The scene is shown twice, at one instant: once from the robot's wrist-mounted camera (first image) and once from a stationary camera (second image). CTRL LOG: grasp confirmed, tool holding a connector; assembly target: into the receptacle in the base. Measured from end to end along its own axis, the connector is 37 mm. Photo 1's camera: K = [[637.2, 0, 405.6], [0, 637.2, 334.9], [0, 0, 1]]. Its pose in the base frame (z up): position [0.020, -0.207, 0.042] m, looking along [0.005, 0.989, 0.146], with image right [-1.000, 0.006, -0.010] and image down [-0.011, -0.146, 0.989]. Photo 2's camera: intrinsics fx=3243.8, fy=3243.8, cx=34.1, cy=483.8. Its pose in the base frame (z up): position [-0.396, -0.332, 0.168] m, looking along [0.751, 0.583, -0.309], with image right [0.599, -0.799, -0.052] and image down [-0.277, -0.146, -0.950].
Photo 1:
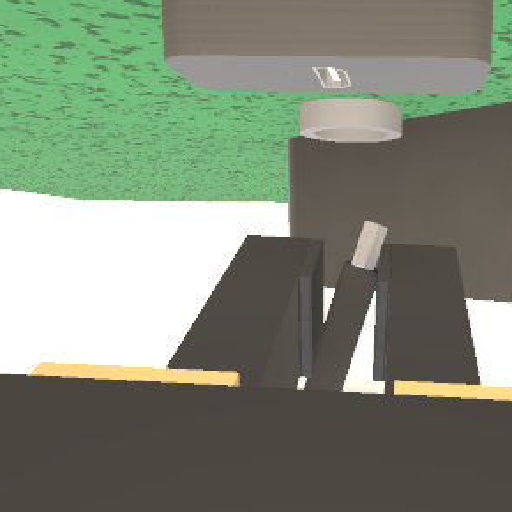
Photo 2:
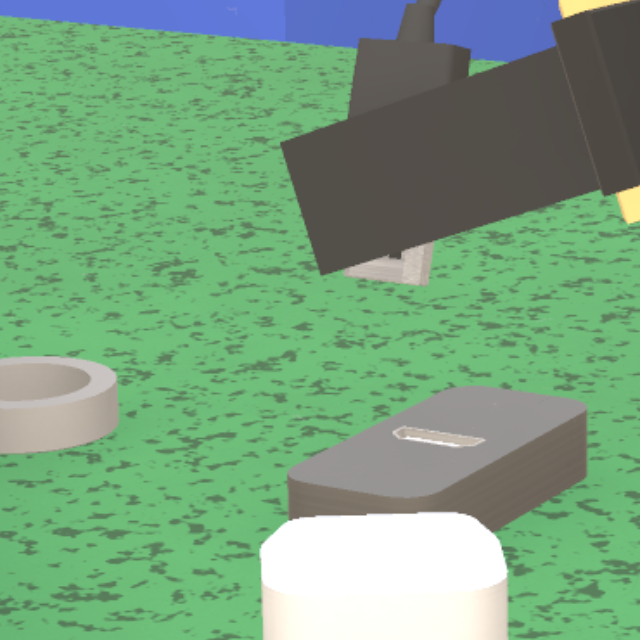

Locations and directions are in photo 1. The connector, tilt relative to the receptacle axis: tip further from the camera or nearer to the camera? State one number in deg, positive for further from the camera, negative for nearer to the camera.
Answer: -2

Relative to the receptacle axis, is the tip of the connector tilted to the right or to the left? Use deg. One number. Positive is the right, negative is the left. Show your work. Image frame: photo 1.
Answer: Tip at [377, 224]
30 mm back along its center line: [333, 360]
If it were straight, that would be at [376, 368]
The difference has a component of 43.7 px to the left
At about 4.75 px/mm, that's 43.7 / 4.75 = 9.2 mm
Its rear end leans asin(9.2 / 30) = 18° that way, so its tip points to the right
Final answer: 18

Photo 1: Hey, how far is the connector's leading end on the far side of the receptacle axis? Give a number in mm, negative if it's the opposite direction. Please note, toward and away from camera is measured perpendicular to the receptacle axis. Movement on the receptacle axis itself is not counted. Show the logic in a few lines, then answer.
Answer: Photo 1: tip at [377, 224], receptacle at [333, 78]
Photo 2: tip at [382, 281], receptacle at [435, 437]
Let g be the gap along the axis, d the offset away from photo 1's camera, and s the offset to the right in photo 1
s ≈ 8.5 mm
In photo 1 it looks 27.4 mm out along the axis: 0.97 g + 0.23 d - 0.01 s = 27.4
In photo 2 it looks -7.9 mm across the axis (right is positive): -0.82 d - 0.58 s = -7.9
Solving: g = 27.5 mm, d = 3.6 mm
Final answer: 3.6
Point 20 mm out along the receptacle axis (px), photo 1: [334, 184]
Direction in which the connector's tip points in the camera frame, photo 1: [0.32, -0.94, -0.15]
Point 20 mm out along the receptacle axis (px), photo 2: [433, 317]
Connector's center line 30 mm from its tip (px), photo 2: [408, 89]
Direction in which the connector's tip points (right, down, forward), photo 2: [-0.13, 0.99, 0.06]
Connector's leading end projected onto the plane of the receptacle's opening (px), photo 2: [385, 447]
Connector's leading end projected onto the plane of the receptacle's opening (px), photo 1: [377, 84]
